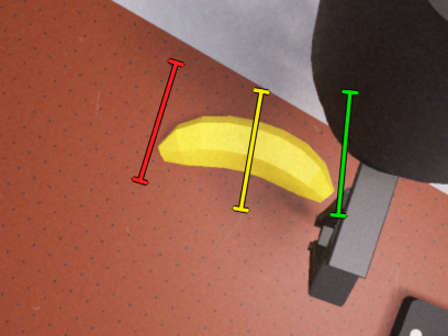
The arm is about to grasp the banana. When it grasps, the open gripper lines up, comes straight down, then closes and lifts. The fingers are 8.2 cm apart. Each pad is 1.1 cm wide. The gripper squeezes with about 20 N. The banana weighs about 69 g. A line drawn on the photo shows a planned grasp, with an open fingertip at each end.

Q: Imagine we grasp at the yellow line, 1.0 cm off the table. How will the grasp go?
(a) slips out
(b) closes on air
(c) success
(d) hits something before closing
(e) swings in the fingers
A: c
